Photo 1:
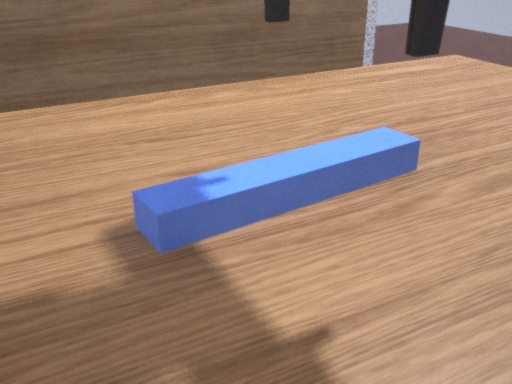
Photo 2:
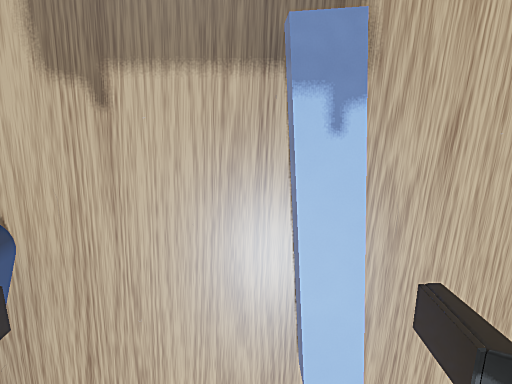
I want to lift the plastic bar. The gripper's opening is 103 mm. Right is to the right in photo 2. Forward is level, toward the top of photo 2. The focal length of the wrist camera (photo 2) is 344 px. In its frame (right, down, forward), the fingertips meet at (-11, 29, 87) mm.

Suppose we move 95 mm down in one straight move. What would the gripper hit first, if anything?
The plastic bar

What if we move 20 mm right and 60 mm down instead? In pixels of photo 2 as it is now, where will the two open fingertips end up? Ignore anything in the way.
(154, 225) and (397, 225)
